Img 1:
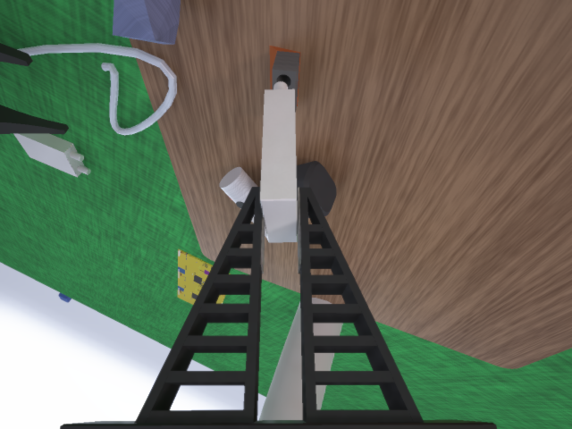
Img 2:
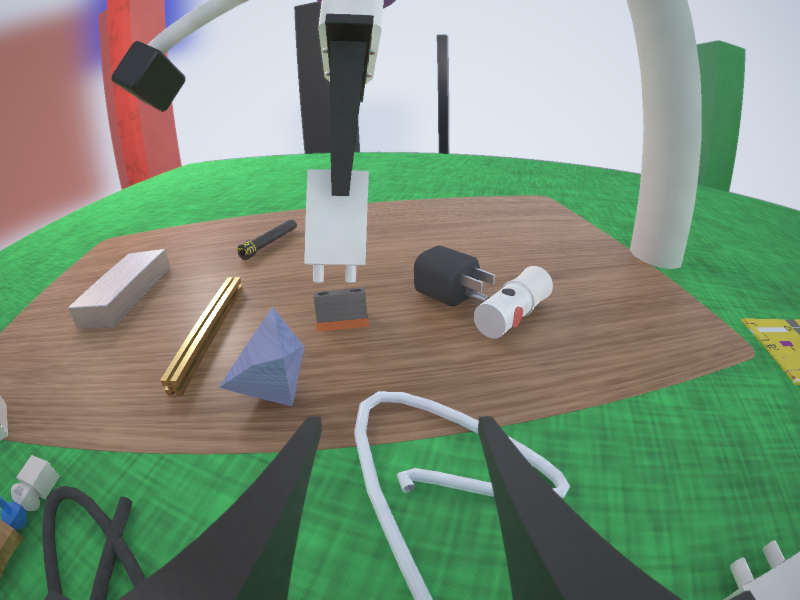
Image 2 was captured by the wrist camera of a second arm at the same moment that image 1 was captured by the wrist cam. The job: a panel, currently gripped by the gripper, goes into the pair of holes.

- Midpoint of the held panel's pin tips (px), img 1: (281, 102)
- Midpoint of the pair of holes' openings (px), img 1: (283, 98)
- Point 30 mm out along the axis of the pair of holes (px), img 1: (274, 140)
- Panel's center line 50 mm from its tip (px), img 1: (281, 192)
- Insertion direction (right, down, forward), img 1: [0.13, -0.80, 0.58]
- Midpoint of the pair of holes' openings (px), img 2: (339, 292)
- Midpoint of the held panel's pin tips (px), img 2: (334, 282)
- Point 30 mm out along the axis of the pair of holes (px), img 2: (334, 241)
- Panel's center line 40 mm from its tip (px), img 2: (336, 213)
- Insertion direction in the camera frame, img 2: [0.06, 0.95, 0.29]
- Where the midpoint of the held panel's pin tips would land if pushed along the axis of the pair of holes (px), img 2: (335, 292)
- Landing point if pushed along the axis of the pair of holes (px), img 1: (283, 94)
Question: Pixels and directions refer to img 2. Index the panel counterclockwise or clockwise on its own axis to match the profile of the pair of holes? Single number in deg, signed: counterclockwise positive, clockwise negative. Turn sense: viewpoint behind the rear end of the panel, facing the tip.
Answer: -3
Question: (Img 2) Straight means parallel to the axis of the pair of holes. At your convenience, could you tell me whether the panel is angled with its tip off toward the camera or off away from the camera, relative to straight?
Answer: Toward
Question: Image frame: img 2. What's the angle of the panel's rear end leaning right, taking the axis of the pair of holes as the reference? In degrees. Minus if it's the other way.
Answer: +7
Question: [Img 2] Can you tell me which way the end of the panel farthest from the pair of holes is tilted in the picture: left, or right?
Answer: Right
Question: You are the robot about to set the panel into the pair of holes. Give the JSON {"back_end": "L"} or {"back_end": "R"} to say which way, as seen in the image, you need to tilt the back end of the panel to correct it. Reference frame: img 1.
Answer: {"back_end": "L"}
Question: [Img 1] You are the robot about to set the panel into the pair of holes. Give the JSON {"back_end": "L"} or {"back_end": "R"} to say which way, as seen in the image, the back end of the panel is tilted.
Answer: {"back_end": "R"}
